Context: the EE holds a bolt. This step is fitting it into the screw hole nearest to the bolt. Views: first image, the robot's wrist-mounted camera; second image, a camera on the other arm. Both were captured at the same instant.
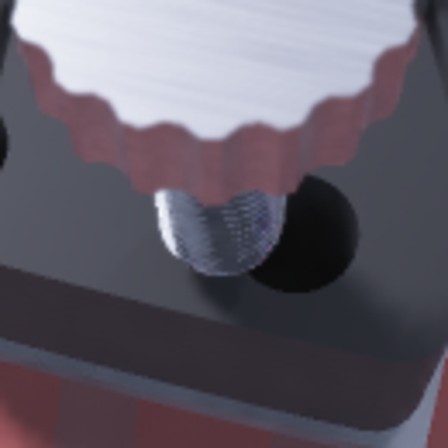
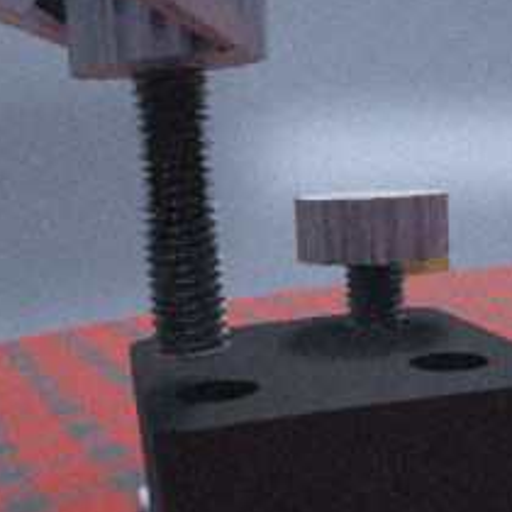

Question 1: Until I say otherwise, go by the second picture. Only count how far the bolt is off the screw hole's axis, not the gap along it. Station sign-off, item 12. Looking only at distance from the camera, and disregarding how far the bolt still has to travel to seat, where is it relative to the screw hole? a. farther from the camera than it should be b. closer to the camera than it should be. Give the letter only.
a
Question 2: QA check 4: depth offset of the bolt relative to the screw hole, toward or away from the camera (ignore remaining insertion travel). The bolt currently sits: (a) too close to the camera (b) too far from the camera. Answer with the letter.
b
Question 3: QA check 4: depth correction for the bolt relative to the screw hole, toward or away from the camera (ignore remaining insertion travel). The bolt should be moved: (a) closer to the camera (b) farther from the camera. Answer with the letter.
a
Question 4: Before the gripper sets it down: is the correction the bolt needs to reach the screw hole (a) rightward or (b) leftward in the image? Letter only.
a
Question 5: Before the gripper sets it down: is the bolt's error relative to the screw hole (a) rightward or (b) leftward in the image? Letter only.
b
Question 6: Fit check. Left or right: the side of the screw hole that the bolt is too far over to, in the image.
Left
